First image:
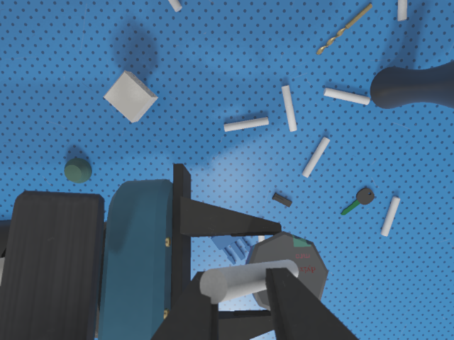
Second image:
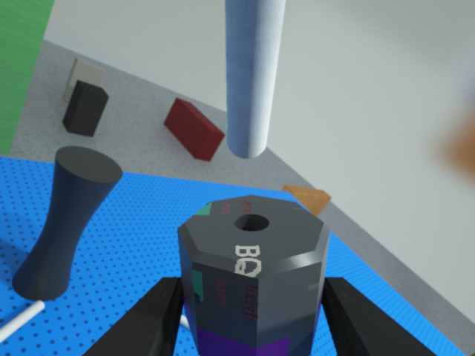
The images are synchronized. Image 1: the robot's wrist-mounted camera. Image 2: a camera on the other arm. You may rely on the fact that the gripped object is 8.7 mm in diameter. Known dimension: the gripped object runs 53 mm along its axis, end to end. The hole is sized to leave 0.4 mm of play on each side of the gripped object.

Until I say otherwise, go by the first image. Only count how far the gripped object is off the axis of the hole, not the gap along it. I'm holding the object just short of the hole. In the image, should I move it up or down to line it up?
down
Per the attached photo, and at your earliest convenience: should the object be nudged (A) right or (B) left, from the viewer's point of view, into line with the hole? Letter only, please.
A
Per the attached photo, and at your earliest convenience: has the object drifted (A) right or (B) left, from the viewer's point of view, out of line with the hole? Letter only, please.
B
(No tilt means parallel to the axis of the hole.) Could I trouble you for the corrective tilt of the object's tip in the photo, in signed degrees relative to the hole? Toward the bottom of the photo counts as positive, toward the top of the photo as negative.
+2°
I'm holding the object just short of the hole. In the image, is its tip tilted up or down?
Up
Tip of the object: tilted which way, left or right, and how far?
33° to the right
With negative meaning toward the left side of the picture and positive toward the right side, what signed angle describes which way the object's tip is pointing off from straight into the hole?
+33°
